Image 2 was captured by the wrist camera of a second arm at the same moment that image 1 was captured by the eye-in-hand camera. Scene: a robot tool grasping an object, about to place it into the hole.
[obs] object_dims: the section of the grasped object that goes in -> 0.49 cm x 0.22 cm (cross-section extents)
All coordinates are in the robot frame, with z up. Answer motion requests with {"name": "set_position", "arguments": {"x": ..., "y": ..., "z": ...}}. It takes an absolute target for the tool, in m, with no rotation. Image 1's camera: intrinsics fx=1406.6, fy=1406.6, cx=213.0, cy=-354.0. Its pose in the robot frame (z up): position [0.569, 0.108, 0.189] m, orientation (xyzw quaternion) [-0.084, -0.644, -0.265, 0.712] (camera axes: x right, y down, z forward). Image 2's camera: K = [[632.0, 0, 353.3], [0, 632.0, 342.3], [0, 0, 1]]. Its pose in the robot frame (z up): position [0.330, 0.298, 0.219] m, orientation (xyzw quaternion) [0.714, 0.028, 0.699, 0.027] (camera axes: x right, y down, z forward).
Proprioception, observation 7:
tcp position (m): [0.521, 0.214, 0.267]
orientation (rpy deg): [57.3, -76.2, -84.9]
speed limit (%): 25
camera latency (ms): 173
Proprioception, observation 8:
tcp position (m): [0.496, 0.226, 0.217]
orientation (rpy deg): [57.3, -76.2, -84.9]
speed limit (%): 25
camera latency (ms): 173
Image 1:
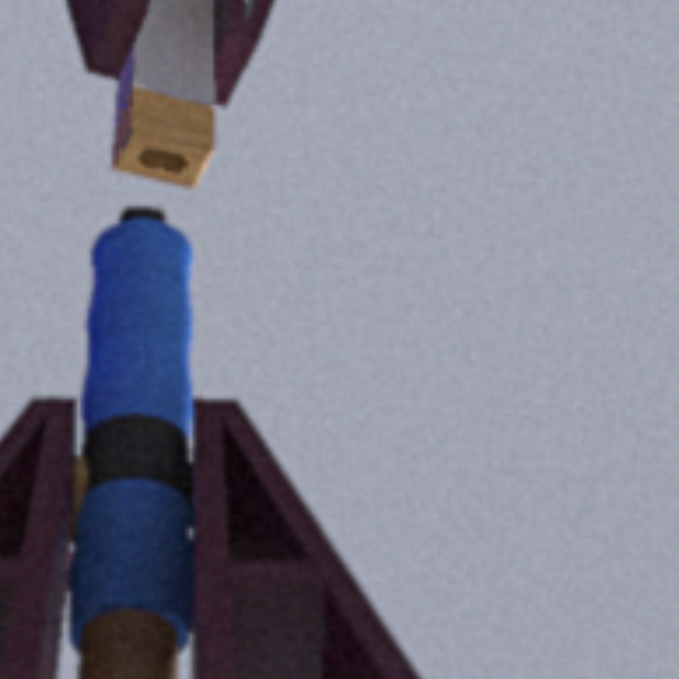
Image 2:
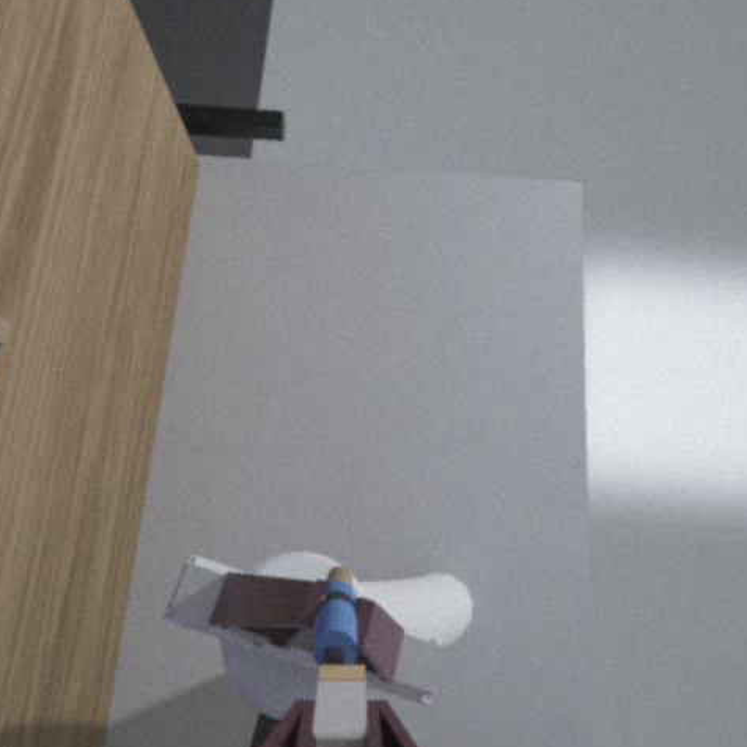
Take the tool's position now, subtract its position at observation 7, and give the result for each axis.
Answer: [-0.025, 0.012, -0.050]
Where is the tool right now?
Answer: [0.496, 0.226, 0.217]
